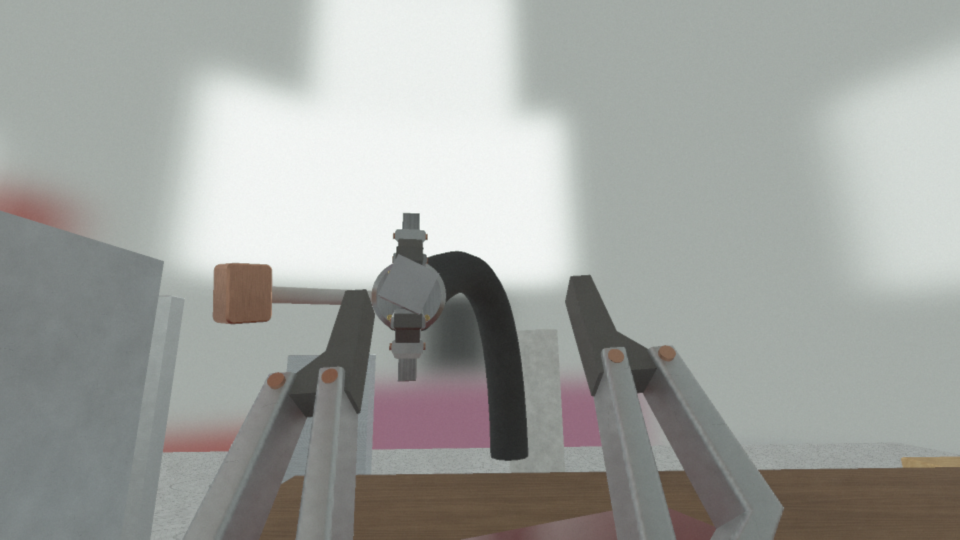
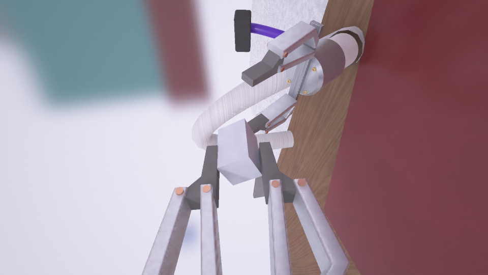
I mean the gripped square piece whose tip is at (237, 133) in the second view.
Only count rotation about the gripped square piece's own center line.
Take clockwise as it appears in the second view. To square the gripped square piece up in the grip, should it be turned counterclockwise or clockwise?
Clockwise
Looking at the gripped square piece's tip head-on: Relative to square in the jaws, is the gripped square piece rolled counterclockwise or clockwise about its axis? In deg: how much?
24.4° clockwise
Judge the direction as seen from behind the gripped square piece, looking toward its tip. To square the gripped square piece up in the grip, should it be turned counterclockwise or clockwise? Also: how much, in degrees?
24.4° clockwise
